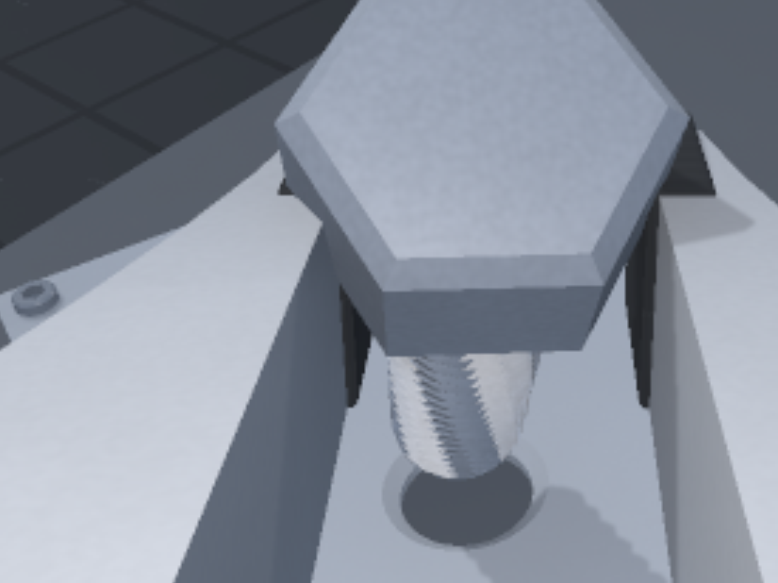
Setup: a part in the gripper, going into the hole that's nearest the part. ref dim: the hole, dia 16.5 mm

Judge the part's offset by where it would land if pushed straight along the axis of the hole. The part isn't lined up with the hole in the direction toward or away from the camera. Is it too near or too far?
Too far
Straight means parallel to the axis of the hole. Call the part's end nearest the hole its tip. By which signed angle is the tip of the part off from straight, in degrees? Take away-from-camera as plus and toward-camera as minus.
+30.3°
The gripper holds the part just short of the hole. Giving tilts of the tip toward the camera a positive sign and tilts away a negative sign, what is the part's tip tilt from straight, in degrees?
-30.3°
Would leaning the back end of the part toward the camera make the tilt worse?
Yes
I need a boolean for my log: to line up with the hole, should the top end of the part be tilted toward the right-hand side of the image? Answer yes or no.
no
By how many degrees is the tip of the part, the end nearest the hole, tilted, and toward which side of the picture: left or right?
3.8° to the left
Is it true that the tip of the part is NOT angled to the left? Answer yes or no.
no
